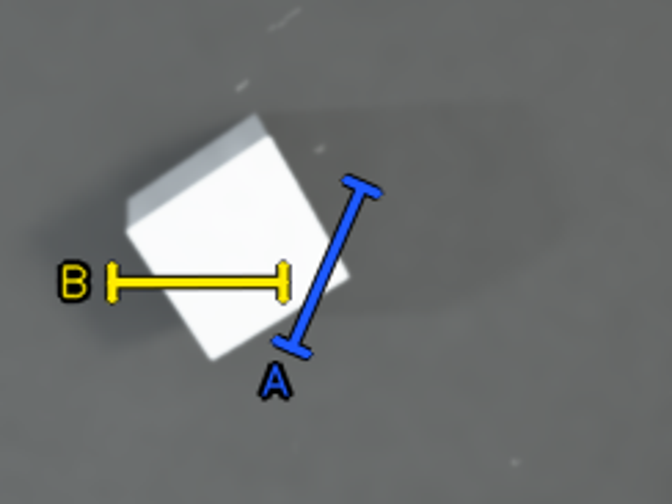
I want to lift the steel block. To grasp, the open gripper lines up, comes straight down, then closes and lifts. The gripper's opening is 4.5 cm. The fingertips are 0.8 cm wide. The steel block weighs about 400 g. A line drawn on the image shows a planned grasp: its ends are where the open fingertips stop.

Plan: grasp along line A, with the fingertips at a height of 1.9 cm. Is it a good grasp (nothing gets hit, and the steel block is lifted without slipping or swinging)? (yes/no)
no
